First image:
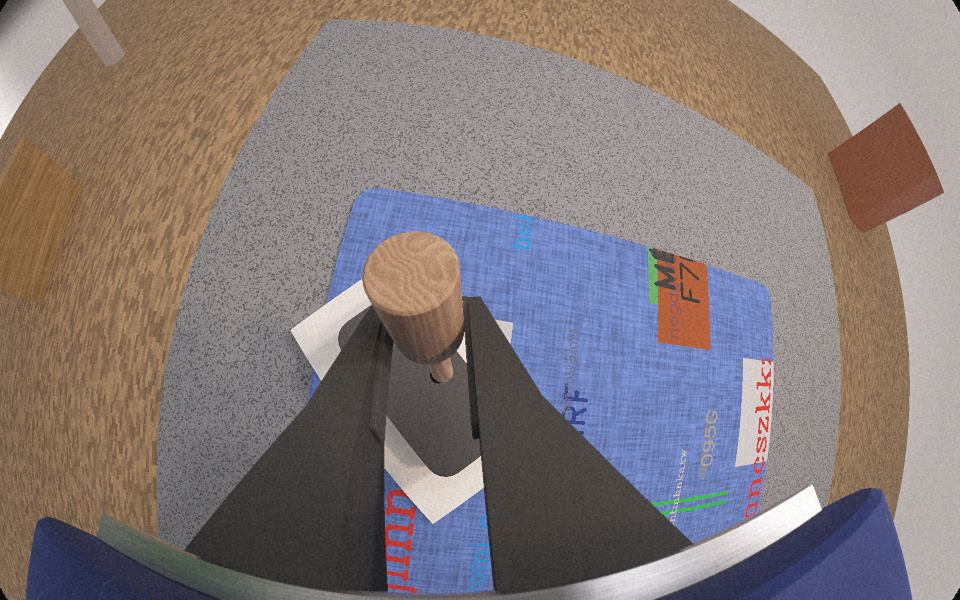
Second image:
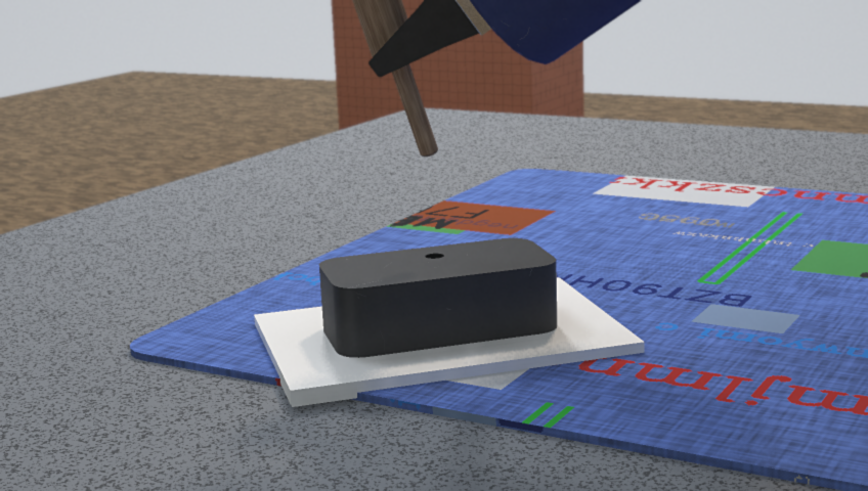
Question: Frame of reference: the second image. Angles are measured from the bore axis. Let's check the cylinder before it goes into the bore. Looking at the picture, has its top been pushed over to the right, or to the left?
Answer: Left
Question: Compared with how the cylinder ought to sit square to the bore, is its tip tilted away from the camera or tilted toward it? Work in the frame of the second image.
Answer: Away from the camera
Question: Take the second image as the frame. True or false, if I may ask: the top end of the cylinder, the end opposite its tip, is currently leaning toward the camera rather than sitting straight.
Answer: True
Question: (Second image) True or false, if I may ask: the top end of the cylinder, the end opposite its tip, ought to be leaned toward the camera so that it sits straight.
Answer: False
